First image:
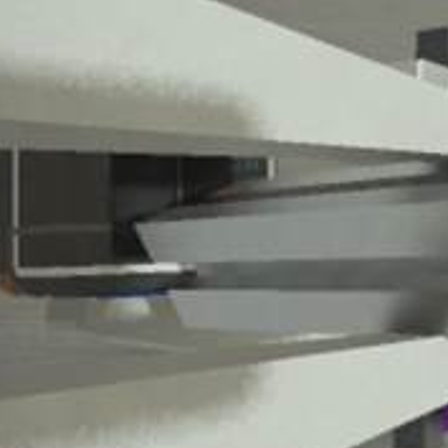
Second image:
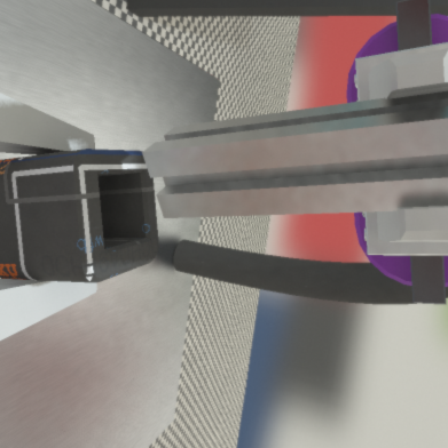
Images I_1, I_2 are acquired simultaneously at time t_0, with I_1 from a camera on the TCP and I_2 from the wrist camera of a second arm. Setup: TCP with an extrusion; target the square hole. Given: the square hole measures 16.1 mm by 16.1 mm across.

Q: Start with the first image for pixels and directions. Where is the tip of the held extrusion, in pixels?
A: [215, 252]
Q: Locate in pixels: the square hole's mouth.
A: [177, 200]
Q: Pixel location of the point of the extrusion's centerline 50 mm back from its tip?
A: [445, 243]
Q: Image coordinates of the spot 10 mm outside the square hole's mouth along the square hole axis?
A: [211, 197]
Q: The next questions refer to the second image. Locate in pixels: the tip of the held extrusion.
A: [169, 171]
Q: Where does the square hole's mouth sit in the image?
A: [126, 208]
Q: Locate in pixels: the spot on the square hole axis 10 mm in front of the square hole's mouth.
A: [163, 206]
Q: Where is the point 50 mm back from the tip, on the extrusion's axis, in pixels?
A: [427, 148]
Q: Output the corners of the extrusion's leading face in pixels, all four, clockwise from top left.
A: [142, 152], [174, 126], [192, 186], [163, 218]
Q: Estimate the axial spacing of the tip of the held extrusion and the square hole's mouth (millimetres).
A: 12.0 mm
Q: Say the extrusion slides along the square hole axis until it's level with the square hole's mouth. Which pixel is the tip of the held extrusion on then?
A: [124, 175]
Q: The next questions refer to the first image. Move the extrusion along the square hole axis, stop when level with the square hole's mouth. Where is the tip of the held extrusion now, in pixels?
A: [174, 253]
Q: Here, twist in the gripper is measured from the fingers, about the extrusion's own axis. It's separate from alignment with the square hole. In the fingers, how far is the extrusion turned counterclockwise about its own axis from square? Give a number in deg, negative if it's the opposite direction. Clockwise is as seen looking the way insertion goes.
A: +23
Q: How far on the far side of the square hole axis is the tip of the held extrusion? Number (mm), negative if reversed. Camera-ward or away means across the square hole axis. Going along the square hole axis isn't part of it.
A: -0.8
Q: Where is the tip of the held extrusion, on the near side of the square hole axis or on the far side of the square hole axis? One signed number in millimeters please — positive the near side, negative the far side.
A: +0.8
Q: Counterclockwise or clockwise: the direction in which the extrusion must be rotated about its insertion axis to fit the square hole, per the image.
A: clockwise
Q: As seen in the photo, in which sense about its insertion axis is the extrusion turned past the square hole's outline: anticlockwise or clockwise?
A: anticlockwise
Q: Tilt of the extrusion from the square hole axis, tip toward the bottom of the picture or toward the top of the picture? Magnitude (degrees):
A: 0°
